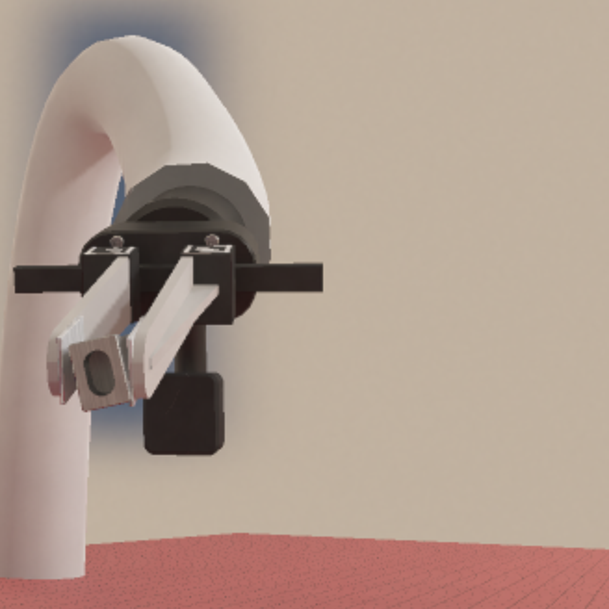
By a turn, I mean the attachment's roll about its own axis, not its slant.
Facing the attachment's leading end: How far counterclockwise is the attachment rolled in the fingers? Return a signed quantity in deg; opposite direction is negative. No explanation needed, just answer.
13
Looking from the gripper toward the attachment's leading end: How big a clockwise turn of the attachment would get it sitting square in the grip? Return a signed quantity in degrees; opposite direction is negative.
-13
